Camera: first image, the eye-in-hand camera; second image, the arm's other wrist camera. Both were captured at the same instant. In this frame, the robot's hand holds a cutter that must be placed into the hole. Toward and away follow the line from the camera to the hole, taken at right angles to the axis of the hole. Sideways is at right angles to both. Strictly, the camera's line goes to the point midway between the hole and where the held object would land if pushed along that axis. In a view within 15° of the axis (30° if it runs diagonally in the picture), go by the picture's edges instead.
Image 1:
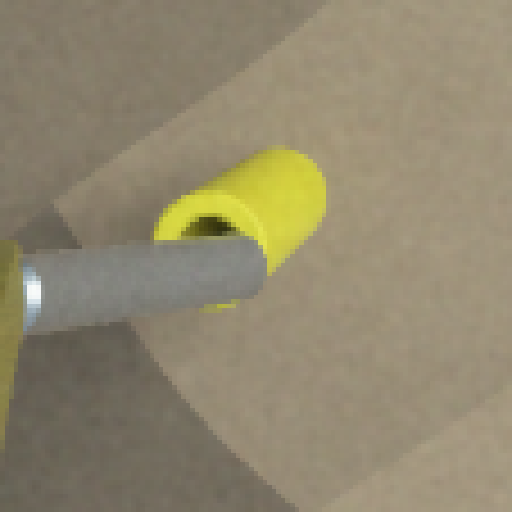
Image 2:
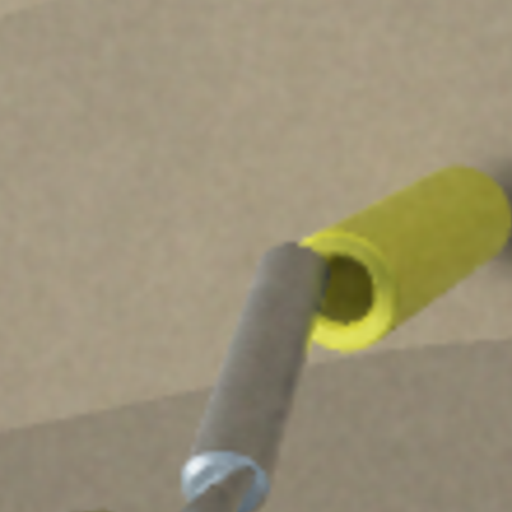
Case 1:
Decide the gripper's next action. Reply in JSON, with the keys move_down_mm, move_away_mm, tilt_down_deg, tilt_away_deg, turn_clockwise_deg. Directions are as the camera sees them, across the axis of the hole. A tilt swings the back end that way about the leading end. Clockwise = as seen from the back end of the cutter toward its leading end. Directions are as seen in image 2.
{"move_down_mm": 3.6, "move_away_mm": -1.2, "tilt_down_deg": -20, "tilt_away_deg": 5, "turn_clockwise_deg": 0}
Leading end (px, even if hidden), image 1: (242, 266)
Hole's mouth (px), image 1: (207, 251)
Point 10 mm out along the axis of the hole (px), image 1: (178, 274)
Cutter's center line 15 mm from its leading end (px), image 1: (143, 279)
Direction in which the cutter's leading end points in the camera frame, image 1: [0.41, 0.10, 0.90]
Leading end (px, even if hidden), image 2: (294, 269)
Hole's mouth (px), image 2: (339, 292)
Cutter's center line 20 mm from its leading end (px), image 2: (254, 396)
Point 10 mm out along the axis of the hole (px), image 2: (288, 323)
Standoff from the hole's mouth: 2 mm
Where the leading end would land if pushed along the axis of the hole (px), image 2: (305, 264)
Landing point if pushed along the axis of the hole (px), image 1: (247, 261)
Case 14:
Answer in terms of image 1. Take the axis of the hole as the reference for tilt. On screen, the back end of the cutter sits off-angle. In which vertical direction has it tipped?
Up
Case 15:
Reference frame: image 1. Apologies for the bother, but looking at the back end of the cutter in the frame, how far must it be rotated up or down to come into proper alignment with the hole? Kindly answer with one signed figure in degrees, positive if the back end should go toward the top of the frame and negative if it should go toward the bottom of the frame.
-6.5°
